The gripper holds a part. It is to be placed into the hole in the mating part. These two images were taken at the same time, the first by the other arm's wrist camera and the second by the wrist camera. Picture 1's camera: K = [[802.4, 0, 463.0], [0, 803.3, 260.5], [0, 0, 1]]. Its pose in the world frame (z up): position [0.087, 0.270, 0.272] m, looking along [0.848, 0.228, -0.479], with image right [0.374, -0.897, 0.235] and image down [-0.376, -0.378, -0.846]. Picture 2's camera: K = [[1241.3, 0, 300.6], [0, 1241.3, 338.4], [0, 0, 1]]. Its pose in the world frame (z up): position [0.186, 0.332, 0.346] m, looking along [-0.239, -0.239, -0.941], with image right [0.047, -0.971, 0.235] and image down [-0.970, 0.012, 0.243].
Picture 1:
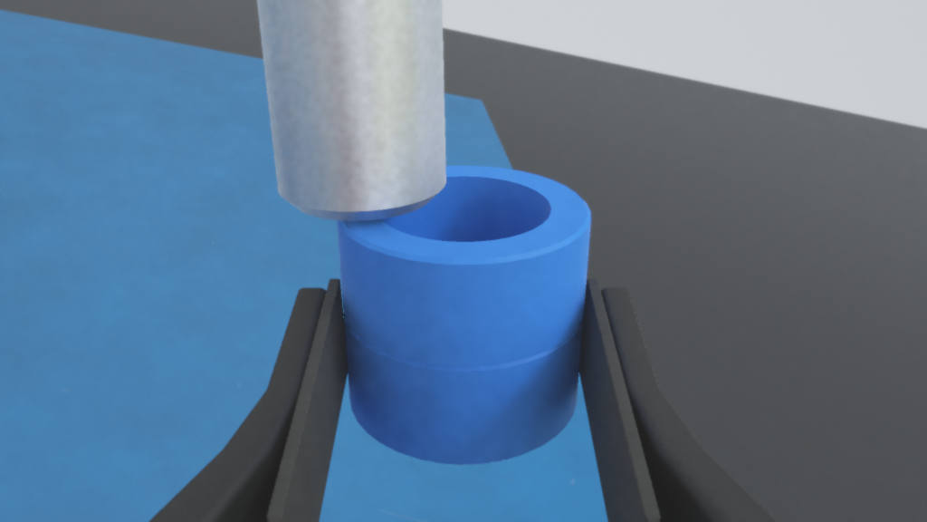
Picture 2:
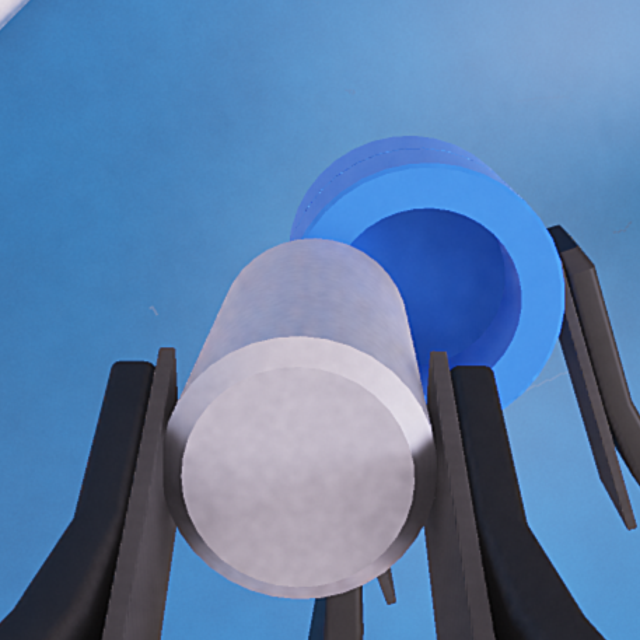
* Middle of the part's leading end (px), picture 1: (363, 196)
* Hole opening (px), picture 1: (463, 205)
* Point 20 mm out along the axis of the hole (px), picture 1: (464, 11)
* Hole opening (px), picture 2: (425, 303)
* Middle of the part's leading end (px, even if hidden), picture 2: (313, 327)
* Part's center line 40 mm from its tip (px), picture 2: (298, 468)
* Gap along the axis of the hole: 0.5 mm
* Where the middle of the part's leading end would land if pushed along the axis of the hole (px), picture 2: (313, 326)
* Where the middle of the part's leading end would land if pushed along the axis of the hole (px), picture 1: (364, 200)
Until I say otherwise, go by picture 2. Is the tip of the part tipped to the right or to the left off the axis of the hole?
Right
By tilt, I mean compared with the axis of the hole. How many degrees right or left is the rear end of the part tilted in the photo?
2° left.
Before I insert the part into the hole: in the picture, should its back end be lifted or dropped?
Dropped
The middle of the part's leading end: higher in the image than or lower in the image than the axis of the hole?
Lower
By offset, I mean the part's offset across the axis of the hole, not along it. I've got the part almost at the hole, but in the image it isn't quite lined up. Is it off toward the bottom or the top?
bottom
